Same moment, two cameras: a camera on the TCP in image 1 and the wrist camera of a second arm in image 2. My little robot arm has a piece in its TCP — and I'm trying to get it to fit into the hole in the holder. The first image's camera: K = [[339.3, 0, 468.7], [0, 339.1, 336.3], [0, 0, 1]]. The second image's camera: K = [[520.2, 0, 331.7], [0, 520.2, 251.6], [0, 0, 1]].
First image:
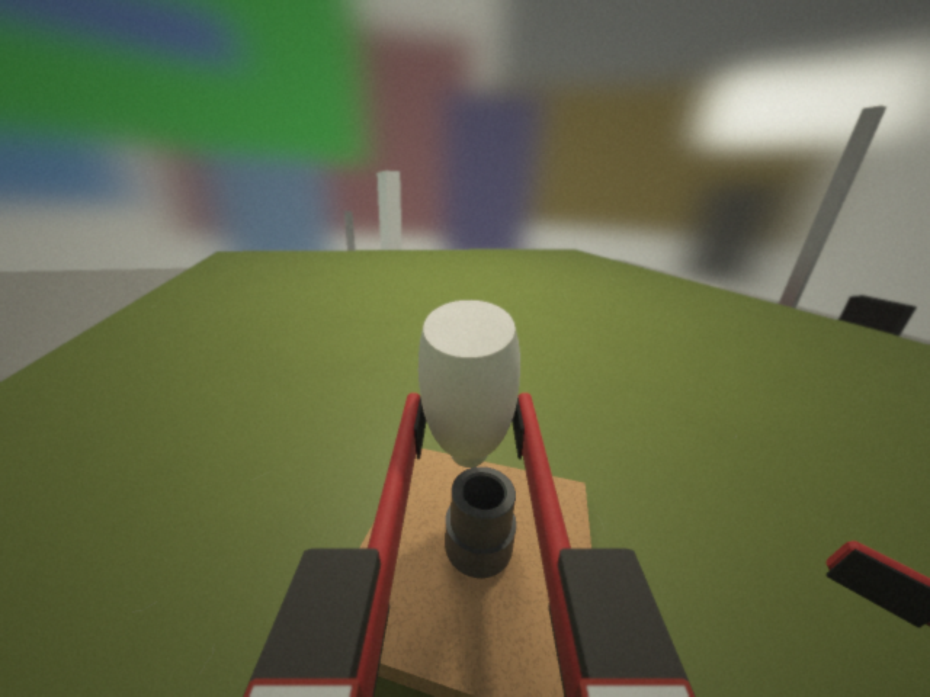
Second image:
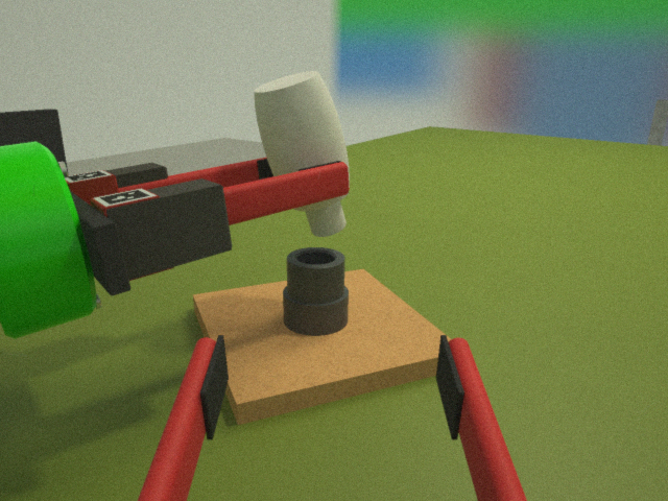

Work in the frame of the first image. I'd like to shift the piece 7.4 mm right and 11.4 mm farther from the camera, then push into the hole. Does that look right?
Not yet. That move goes the wrong way. Tilt the piece's upper end 17° farther from the camera, pivoting on its bottom. Shift the piece 7.4 mm right and 11.4 mm closer to the camera. Then slide it straight in.
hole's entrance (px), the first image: (483, 489)
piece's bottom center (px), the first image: (469, 450)
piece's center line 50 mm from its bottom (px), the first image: (469, 369)
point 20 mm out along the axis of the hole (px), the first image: (487, 451)
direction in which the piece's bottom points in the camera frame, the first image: [0.00, 0.76, 0.65]
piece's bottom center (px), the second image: (329, 228)
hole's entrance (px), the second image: (315, 256)
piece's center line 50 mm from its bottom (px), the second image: (299, 125)
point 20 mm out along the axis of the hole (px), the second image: (316, 214)
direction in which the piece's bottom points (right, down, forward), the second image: [0.25, 0.85, 0.46]
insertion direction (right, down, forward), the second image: [-0.01, 0.94, 0.35]
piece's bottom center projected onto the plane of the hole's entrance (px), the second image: (328, 247)
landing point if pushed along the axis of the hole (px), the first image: (468, 467)
